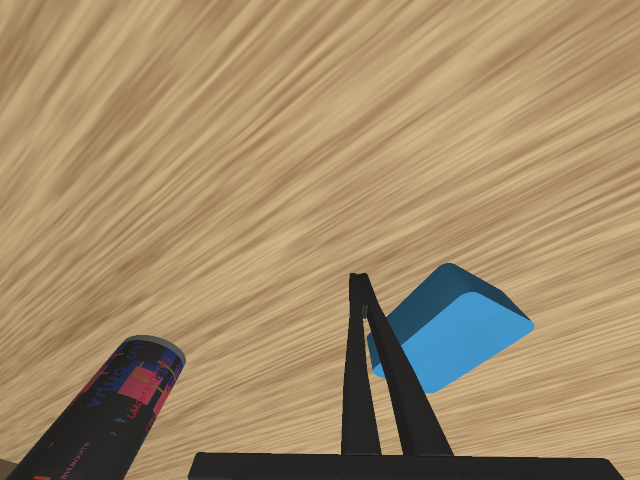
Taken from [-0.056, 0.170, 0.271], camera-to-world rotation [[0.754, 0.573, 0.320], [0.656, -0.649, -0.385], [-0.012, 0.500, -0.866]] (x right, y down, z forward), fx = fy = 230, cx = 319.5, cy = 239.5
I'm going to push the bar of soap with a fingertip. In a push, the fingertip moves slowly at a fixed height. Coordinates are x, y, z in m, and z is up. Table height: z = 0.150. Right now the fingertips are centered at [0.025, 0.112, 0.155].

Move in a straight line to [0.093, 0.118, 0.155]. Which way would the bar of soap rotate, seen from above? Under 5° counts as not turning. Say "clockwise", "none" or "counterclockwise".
none

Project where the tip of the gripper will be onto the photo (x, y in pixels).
[427, 322]

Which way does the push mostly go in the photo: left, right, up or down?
right

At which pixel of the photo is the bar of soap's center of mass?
[438, 333]

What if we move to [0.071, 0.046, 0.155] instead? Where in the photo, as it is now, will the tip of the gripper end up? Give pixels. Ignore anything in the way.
[339, 355]

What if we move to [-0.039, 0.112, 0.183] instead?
[265, 247]

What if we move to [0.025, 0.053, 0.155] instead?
[300, 325]

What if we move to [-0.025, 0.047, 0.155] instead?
[237, 296]
